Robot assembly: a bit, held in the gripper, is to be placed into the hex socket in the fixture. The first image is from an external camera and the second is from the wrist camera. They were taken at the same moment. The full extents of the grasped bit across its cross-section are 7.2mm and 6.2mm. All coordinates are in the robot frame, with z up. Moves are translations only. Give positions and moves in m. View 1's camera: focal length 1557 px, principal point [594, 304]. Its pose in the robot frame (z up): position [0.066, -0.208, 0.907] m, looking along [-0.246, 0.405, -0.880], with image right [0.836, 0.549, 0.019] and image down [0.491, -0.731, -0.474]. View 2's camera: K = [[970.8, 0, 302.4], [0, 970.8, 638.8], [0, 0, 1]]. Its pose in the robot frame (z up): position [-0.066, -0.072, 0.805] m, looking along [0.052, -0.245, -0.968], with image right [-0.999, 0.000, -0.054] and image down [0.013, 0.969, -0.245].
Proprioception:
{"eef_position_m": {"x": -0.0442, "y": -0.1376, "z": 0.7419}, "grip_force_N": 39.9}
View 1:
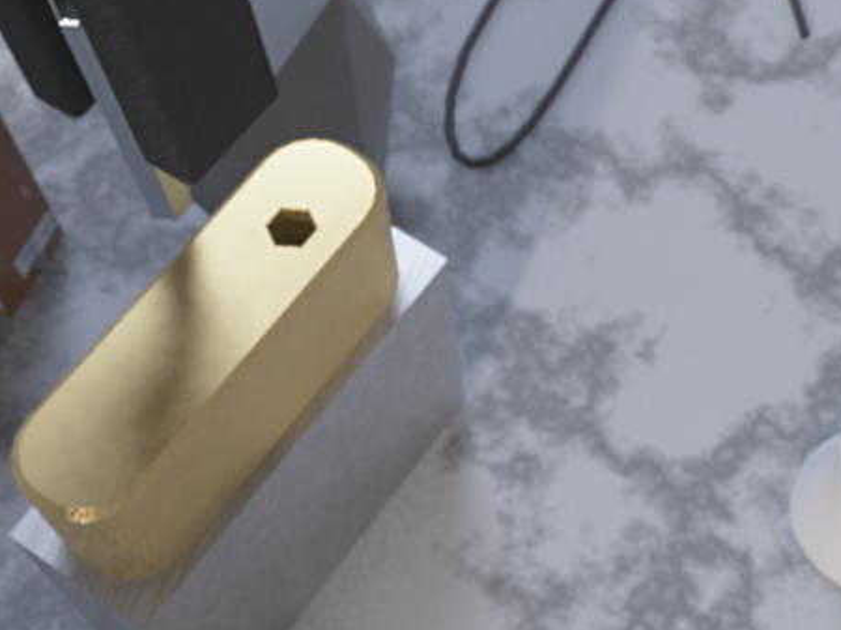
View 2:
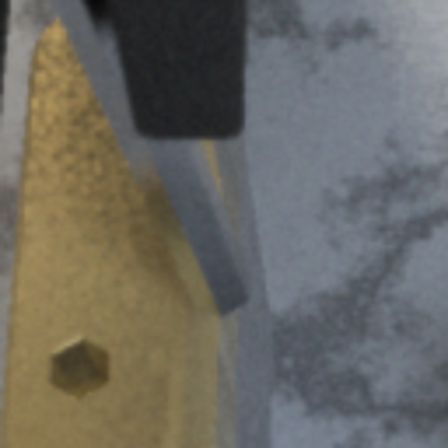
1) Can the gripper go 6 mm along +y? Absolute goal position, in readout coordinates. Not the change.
{"x": -0.0442, "y": -0.1316, "z": 0.7419}
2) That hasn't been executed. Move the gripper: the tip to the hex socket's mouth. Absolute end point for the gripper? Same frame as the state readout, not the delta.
{"x": -0.0274, "y": -0.1301, "z": 0.7398}
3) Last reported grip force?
39.9 N
